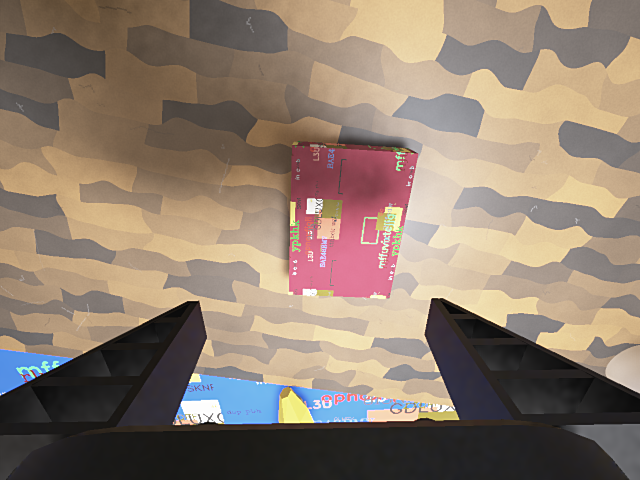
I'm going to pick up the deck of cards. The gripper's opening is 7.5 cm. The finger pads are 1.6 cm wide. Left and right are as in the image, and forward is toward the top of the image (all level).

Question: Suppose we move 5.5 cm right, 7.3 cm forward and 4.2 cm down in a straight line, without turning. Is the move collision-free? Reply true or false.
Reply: true
